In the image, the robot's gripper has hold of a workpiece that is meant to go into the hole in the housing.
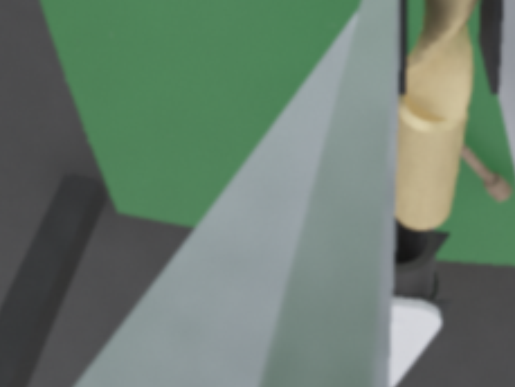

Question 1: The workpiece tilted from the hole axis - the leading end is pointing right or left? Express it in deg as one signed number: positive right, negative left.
-2
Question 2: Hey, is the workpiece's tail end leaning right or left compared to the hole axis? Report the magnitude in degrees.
2 deg right
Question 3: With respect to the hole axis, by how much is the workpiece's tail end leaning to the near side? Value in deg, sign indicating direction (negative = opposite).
5
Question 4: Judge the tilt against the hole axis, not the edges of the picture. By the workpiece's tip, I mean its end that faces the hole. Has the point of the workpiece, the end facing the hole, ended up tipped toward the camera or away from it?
Away from it
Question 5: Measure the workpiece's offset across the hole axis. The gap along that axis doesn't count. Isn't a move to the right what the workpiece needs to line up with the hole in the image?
No
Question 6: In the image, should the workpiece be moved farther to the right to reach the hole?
No
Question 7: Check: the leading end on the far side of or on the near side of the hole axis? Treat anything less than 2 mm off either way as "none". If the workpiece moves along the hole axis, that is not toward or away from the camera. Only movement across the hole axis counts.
none
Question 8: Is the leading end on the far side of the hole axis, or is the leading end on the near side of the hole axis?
Near side
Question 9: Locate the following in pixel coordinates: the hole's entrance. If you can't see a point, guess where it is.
[399, 240]
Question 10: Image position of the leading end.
[420, 206]
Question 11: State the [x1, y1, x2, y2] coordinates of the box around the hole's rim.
[371, 218, 426, 264]
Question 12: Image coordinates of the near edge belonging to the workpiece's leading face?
[420, 226]
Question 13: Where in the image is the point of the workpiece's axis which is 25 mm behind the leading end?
[427, 145]
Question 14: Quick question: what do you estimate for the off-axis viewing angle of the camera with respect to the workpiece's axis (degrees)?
28
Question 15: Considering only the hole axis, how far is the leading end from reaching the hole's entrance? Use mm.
18 mm
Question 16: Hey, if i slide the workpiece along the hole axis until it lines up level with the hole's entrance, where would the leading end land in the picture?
[418, 246]
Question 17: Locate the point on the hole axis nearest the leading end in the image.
[399, 200]
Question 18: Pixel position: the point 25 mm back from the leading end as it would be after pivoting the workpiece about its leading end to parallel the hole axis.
[424, 136]
